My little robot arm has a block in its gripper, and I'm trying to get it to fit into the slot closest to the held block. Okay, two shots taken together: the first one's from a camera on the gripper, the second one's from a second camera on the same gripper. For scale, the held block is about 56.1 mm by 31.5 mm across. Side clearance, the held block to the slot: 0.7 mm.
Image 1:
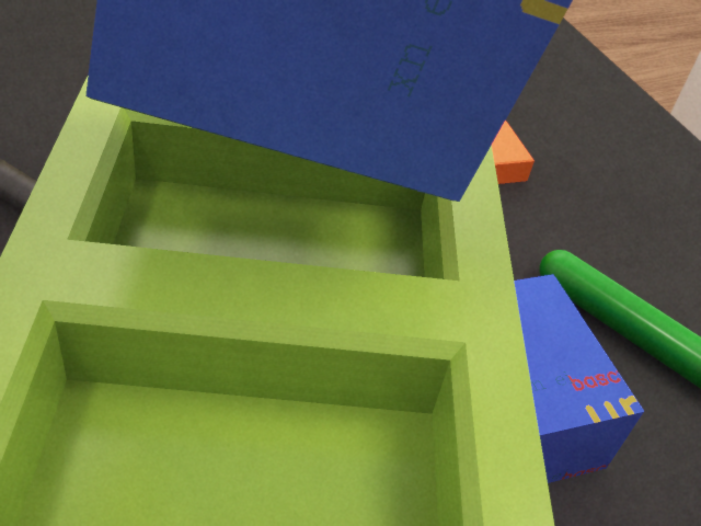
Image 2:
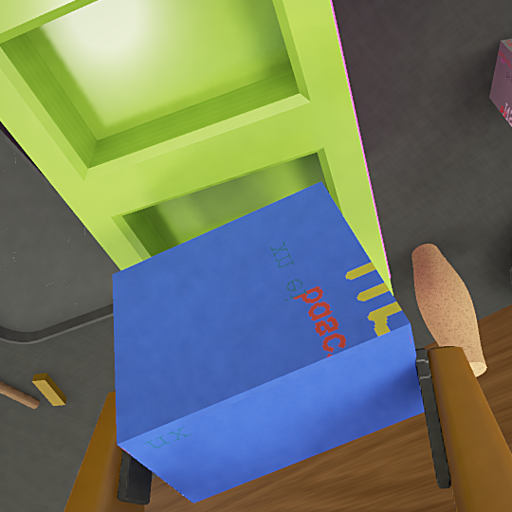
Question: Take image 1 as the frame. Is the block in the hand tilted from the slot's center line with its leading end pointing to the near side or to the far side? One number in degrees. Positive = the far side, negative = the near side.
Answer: 0

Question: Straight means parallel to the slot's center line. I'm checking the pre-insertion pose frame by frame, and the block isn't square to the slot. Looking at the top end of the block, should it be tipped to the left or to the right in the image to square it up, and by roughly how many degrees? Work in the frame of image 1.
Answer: To the left, about 11°

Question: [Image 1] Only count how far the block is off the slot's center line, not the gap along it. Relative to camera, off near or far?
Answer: Far

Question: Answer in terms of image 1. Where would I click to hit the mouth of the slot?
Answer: x=277, y=185

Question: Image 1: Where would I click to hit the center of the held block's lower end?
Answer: x=289, y=96

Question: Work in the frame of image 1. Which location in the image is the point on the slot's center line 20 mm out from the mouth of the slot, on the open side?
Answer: x=284, y=86

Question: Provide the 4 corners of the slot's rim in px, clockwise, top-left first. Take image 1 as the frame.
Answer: x=130, y=111, x=436, y=147, x=446, y=270, x=83, y=232

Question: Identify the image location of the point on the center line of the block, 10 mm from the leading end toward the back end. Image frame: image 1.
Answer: x=306, y=42

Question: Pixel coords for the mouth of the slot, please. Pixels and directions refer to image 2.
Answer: x=236, y=233

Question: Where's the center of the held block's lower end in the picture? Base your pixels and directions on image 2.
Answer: x=237, y=269

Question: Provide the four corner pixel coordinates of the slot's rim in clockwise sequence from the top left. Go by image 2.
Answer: x=120, y=220, x=318, y=156, x=344, y=245, x=173, y=293

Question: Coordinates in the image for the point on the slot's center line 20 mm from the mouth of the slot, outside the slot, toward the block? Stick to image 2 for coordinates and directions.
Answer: x=237, y=282

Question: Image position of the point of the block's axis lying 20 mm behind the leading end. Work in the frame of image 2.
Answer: x=254, y=322

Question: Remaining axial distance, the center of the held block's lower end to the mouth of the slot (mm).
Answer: 17.1 mm

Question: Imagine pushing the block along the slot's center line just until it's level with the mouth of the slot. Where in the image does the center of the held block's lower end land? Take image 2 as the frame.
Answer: x=236, y=228

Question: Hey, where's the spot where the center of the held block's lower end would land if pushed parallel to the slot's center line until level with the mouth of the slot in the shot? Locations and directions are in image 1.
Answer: x=282, y=179
